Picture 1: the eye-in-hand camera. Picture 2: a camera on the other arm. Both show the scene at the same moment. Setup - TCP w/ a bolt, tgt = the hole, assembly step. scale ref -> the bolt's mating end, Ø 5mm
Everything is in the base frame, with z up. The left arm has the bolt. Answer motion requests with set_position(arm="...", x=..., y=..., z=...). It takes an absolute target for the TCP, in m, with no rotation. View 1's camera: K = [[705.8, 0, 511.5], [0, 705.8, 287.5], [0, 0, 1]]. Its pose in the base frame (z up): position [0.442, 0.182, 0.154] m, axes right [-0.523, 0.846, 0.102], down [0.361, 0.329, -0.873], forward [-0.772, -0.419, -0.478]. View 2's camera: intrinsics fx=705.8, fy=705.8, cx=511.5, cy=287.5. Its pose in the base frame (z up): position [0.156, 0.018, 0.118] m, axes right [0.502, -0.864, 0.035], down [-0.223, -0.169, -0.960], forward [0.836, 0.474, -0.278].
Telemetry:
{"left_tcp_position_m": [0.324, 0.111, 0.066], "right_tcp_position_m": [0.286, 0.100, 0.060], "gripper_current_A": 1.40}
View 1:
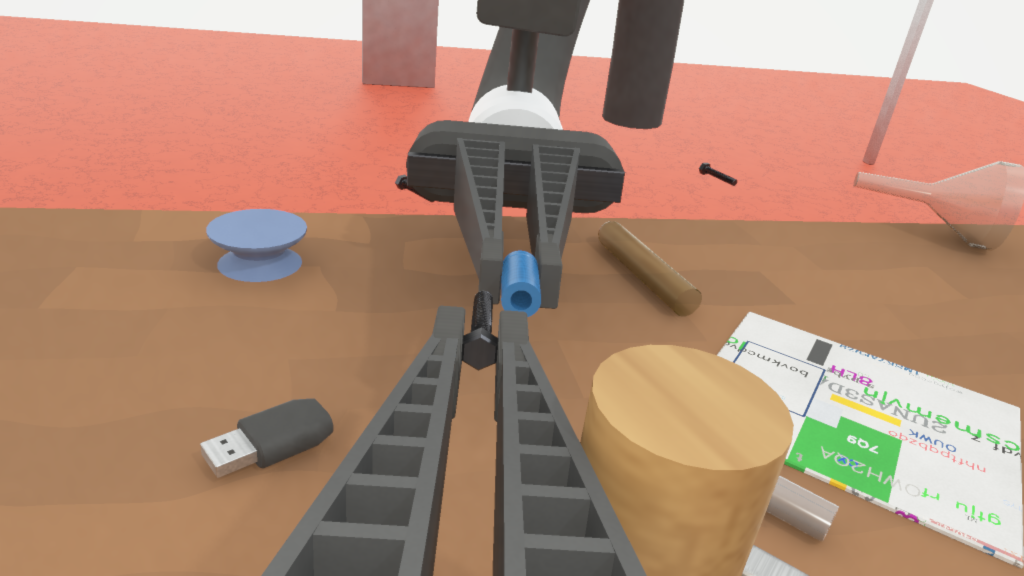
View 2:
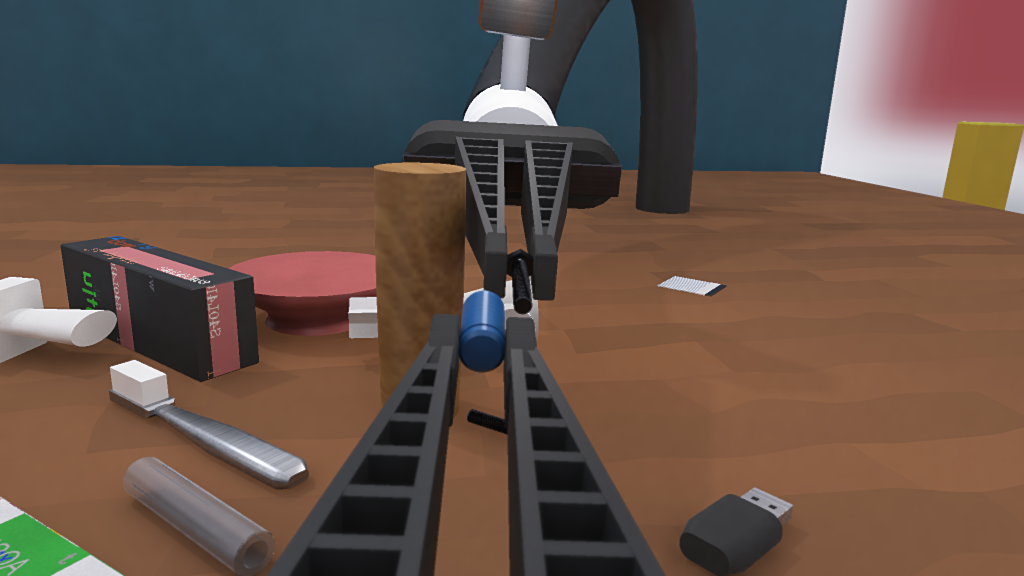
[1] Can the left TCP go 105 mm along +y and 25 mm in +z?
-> set_position(arm="left", x=0.324, y=0.216, z=0.091)
